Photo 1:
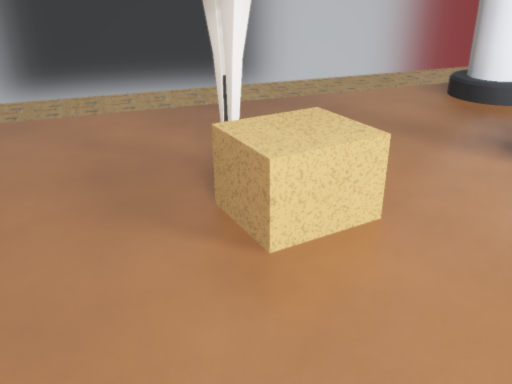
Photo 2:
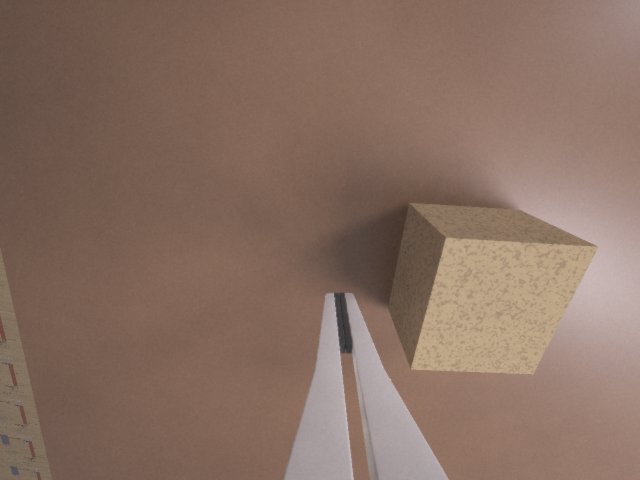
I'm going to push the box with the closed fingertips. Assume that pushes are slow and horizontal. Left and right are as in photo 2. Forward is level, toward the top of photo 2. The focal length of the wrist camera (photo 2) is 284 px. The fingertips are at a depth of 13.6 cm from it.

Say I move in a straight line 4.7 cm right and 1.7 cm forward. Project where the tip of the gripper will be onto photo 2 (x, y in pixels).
[443, 264]

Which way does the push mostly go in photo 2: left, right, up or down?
right

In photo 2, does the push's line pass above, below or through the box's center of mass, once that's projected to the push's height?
Above it

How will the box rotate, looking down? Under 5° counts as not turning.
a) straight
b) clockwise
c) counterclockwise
b

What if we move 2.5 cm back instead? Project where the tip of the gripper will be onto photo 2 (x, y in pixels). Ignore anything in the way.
[337, 337]

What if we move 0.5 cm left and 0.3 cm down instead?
[328, 292]

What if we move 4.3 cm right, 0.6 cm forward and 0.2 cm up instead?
[431, 287]

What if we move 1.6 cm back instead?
[338, 323]

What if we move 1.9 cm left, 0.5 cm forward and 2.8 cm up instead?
[295, 328]

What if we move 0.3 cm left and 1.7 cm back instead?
[332, 325]

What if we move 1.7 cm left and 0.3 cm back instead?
[303, 302]
